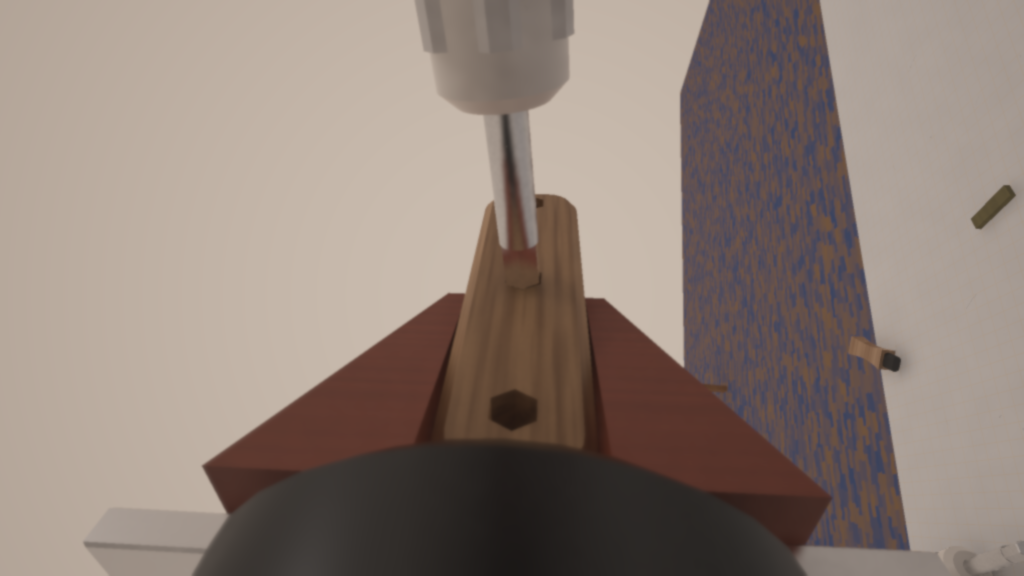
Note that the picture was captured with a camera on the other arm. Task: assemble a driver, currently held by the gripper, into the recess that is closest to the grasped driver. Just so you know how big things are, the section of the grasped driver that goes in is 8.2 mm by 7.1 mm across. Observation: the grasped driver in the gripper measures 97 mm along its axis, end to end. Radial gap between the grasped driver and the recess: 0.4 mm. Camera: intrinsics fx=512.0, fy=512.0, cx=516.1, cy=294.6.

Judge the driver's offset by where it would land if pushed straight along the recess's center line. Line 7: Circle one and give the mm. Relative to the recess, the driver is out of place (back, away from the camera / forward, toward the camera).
Forward, toward the camera, 1.7 mm
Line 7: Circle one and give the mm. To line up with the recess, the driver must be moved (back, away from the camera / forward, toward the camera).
Back, away from the camera, 1.7 mm
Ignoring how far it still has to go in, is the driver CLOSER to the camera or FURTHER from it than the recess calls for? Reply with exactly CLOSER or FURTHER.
CLOSER
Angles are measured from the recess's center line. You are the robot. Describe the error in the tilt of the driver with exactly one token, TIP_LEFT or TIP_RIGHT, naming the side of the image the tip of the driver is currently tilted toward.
TIP_RIGHT
